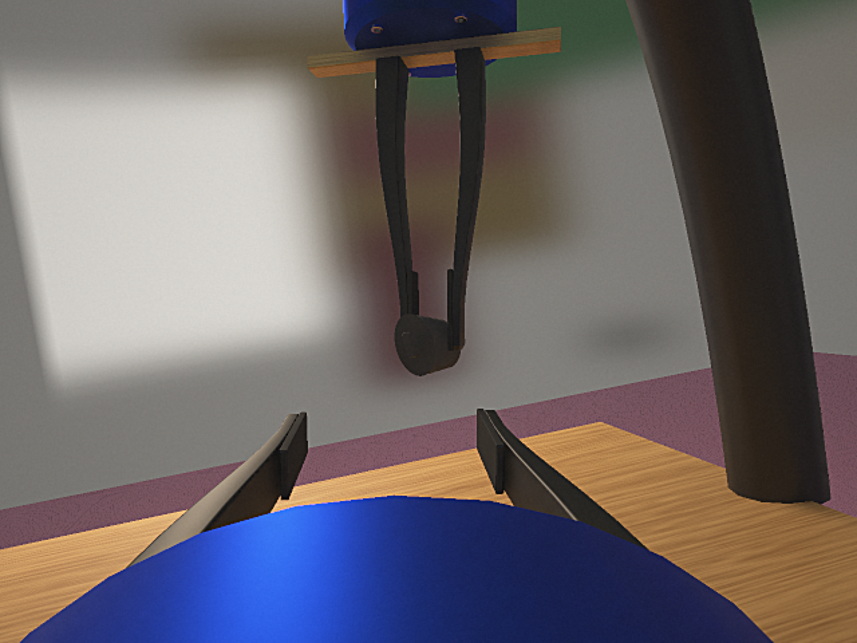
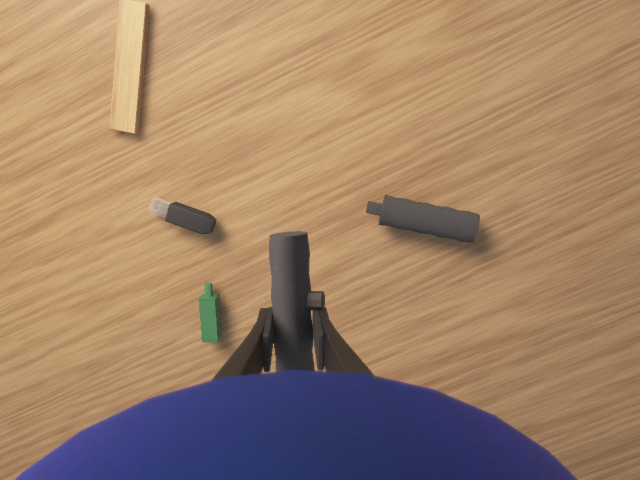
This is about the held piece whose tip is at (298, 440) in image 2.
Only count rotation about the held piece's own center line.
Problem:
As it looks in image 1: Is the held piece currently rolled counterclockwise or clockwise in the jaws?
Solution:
Counterclockwise
